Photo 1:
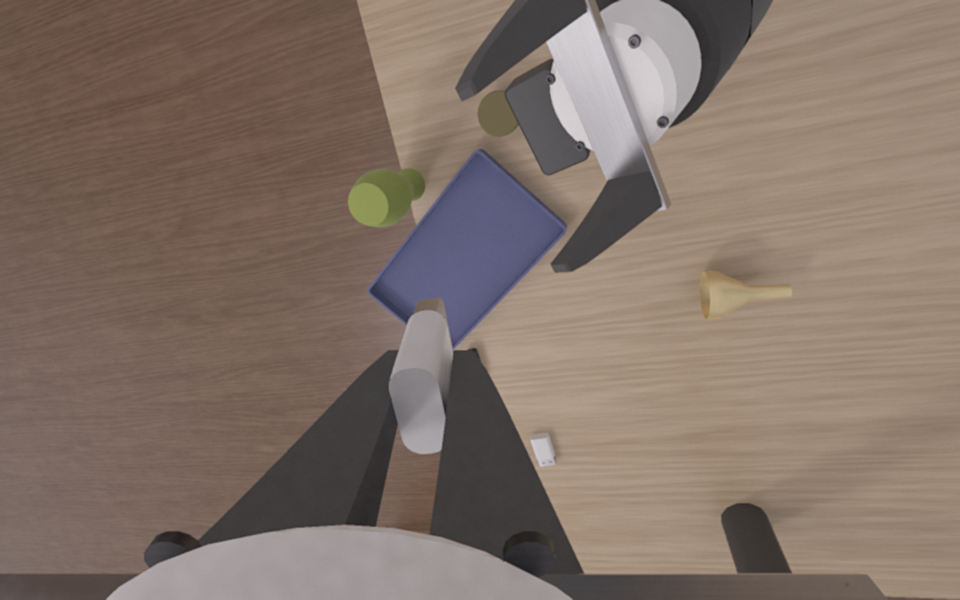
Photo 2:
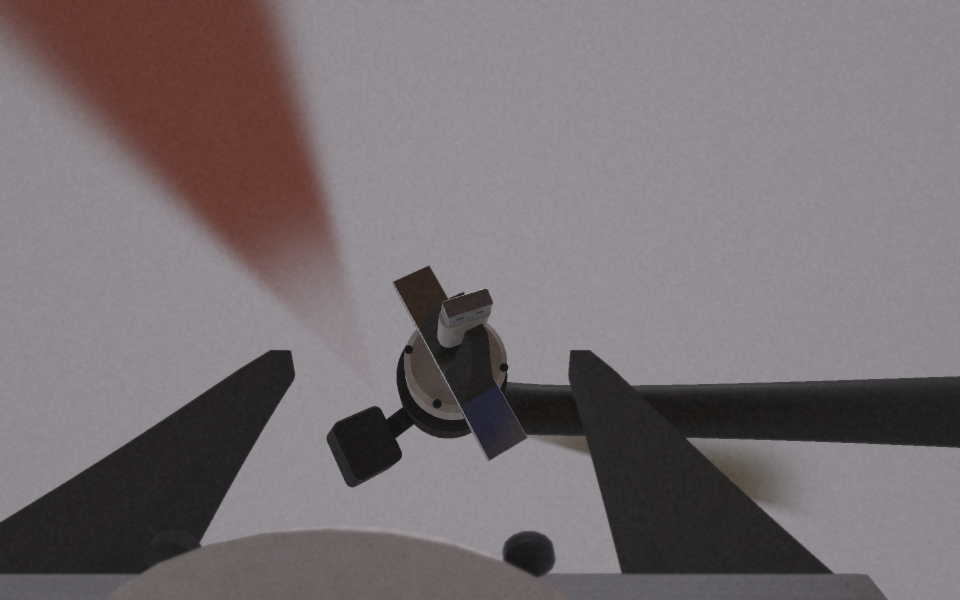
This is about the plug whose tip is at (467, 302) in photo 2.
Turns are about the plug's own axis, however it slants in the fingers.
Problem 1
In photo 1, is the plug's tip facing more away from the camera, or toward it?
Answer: Away

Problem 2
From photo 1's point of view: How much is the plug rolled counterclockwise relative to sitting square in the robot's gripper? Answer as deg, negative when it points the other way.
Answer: 9

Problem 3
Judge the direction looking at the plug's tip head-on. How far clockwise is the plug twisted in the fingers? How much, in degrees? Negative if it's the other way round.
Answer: 9

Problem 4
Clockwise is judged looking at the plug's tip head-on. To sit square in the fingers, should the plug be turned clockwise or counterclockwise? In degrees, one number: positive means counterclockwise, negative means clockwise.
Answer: 9
